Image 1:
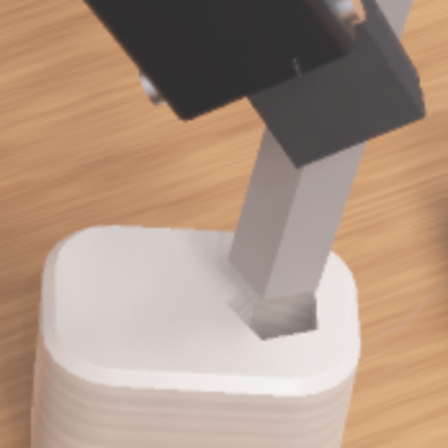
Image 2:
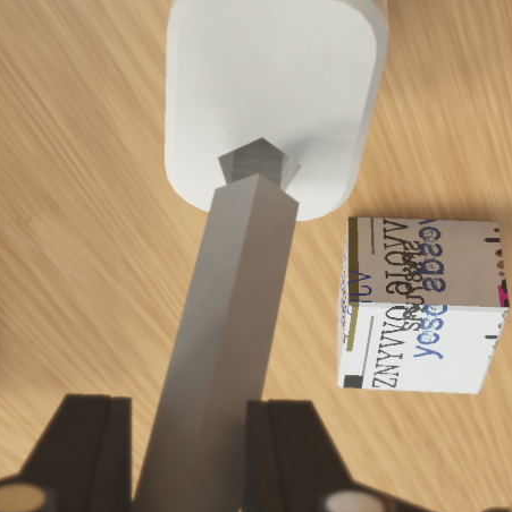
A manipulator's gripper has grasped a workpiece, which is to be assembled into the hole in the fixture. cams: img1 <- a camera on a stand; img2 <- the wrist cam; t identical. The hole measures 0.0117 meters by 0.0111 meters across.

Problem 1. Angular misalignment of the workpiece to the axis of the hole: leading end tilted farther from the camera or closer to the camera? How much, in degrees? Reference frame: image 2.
Closer, 3 degrees
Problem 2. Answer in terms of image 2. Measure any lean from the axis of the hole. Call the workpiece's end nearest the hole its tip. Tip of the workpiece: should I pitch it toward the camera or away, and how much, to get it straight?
Away, 3°
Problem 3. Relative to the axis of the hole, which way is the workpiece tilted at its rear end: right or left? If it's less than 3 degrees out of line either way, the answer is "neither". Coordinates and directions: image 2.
Left
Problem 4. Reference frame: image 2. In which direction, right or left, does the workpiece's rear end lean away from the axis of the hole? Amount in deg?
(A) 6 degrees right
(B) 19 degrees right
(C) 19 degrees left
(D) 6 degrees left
D
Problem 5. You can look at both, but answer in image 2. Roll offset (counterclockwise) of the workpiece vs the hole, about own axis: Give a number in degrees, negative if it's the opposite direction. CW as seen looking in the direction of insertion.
1
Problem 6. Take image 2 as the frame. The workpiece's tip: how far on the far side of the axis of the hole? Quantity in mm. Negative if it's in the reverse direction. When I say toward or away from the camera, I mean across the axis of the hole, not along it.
-0.9
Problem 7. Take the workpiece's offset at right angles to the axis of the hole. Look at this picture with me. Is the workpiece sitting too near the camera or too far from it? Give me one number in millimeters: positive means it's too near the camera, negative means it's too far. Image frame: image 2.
+0.9 mm
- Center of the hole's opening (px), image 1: (276, 306)
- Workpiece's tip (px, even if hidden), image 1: (275, 265)
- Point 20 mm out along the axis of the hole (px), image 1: (295, 192)
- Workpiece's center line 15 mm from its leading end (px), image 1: (299, 189)
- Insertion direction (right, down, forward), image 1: [-0.01, 0.68, 0.73]
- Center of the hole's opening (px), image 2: (258, 172)
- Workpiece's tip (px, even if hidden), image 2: (256, 202)
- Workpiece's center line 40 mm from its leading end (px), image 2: (197, 462)
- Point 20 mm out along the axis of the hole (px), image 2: (250, 278)
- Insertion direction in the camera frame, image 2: [0.07, -0.81, 0.58]
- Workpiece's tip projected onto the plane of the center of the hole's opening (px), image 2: (259, 167)
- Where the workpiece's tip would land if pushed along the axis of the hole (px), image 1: (268, 305)
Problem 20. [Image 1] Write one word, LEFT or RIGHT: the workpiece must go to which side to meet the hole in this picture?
RIGHT
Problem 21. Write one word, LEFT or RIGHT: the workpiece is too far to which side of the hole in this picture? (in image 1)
LEFT
